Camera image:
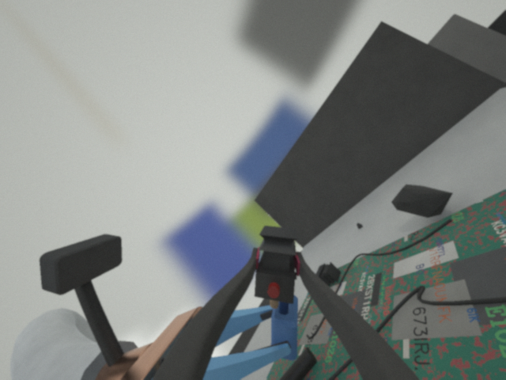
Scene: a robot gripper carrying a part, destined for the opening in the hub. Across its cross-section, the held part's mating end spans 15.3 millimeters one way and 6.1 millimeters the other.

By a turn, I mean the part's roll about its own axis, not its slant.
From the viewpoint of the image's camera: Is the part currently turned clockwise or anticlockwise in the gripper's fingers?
clockwise

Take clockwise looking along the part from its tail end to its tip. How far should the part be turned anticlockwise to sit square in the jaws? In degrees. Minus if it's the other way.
6

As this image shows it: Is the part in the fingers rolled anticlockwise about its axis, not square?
no
